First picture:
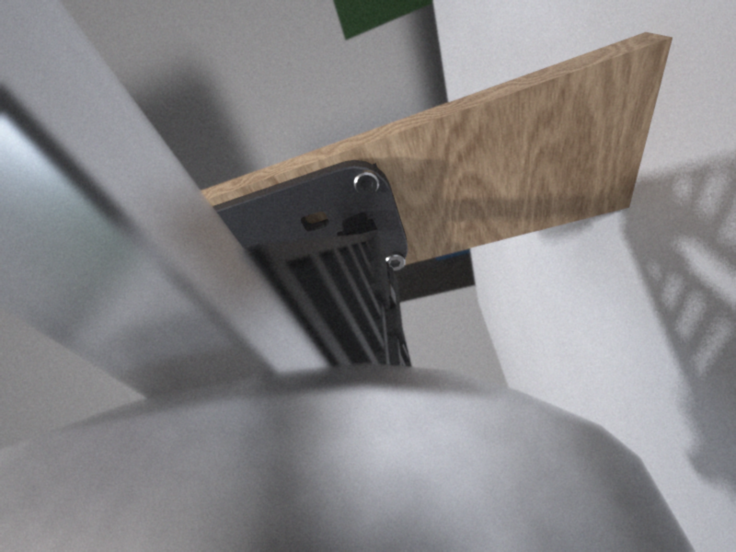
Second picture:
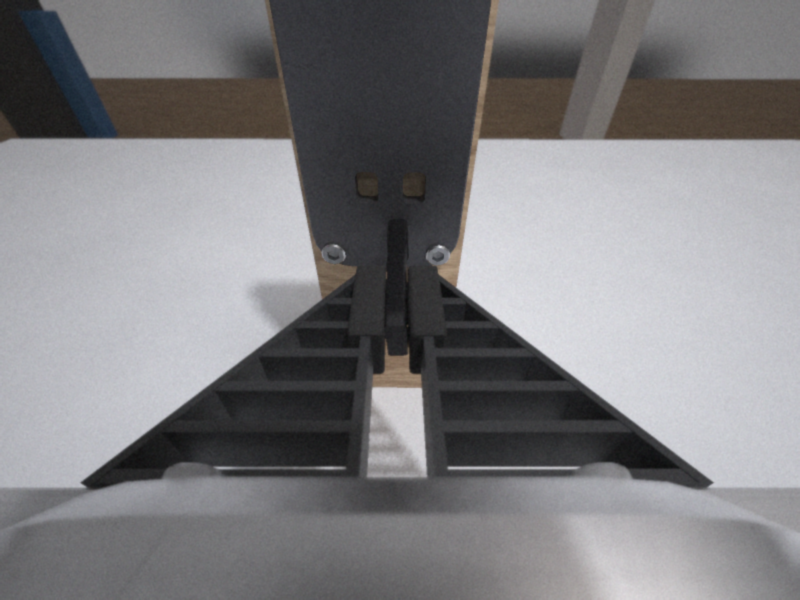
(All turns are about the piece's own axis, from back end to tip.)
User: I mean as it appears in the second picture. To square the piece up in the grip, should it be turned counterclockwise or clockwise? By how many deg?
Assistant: 3° clockwise
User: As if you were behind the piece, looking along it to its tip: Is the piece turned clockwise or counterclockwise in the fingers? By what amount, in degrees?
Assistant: 3° counterclockwise
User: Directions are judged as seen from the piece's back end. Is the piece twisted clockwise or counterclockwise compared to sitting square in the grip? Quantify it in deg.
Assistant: 3° counterclockwise
